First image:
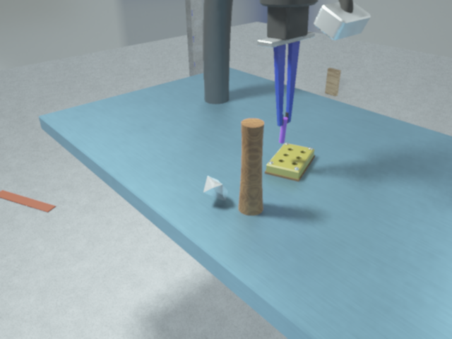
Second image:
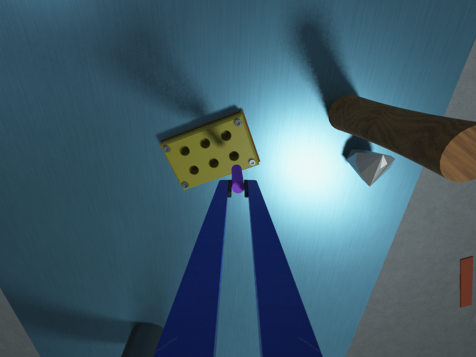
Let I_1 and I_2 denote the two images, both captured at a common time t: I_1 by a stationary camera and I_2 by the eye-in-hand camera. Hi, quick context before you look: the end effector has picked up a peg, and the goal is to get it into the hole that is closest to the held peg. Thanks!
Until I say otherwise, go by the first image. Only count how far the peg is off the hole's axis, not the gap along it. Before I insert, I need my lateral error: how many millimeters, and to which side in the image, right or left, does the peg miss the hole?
2 mm, left

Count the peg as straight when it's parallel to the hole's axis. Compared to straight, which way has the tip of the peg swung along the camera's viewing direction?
Away from the camera

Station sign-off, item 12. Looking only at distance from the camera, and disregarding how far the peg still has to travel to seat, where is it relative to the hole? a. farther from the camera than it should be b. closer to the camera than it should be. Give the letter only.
b

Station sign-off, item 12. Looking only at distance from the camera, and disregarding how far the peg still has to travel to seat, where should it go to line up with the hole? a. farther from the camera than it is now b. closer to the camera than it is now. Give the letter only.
a

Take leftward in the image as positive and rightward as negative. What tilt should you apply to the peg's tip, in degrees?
-3.0°

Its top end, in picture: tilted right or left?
right

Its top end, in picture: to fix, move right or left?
left
